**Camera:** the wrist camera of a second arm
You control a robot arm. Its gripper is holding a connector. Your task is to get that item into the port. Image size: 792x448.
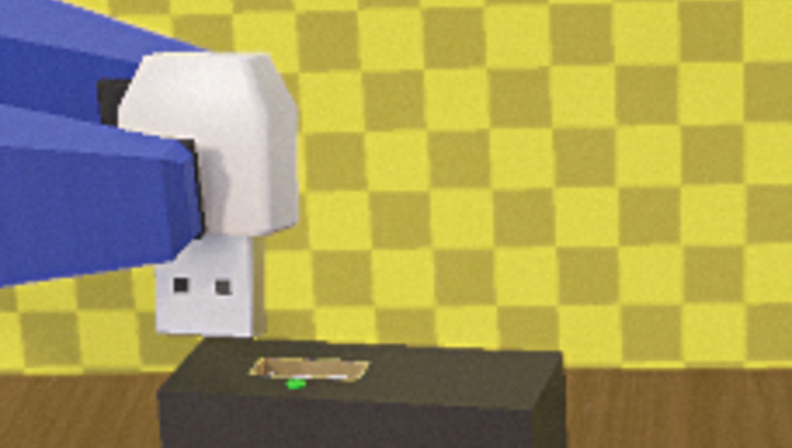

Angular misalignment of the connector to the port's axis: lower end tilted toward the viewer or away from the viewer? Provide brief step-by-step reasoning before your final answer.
If it were straight, the connector would be seen about 70° from end-on
It's seen about 81° from end-on
Its top leans 81 - 70 = 11° away from the viewer, so its lower end points toward the viewer
=> toward
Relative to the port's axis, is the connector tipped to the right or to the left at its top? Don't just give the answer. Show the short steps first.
Lower end at (211, 333)
30 mm back along its center line: (206, 69)
If it were straight, that would be at (191, 79)
The difference has a component of 15.1 px to the right
At about 8.99 px/mm, that's 15.1 / 8.99 = 1.7 mm
Its top leans asin(1.7 / 30) = 3° that way, so its lower end points to the left
=> right
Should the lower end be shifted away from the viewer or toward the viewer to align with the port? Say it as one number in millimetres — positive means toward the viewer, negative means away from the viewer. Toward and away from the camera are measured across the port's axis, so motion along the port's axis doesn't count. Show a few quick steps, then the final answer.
Lower end at (211, 333), port at (309, 368)
Gap along the axis ≈ 5.7 mm
Pushed straight in, it lands at (215, 379)
Its miss has a component of 4.3 px toward the viewer
Scale that way ≈ 3.15 px/mm
Offset = 4.3 / 3.15 = 1.4 mm
=> -1.4
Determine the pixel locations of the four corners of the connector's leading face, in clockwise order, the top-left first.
(155, 334), (172, 328), (267, 333), (252, 339)
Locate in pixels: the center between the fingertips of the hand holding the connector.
(225, 162)
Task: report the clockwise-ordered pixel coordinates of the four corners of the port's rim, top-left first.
(263, 358), (368, 363), (356, 379), (250, 374)
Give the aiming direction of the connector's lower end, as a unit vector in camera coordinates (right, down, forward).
[0.02, 0.98, 0.19]
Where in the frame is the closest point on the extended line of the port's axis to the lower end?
(306, 322)
